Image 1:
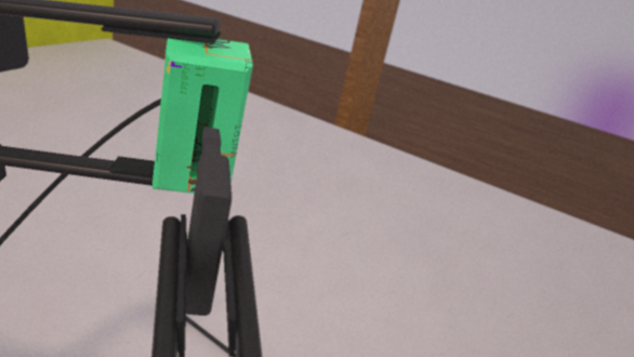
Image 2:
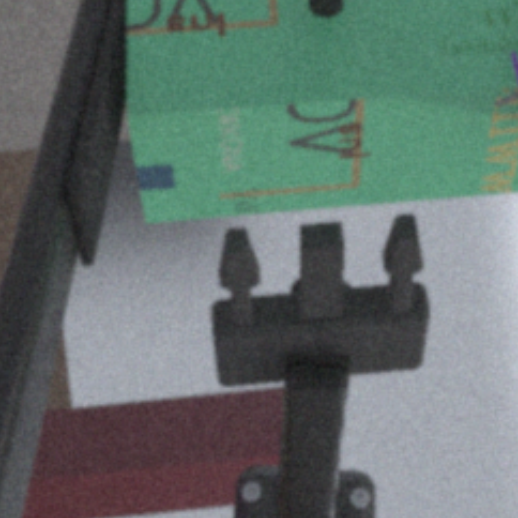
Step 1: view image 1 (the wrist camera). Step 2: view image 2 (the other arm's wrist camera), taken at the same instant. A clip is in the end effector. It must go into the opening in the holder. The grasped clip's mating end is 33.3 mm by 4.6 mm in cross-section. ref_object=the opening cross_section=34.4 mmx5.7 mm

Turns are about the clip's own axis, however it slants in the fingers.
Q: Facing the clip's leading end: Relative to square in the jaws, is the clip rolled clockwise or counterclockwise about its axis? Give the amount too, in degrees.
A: 9° counterclockwise
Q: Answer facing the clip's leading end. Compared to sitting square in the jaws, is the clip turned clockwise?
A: No
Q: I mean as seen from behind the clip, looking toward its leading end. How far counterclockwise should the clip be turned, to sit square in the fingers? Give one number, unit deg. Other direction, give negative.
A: 9
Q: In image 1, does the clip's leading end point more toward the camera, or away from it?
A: Away
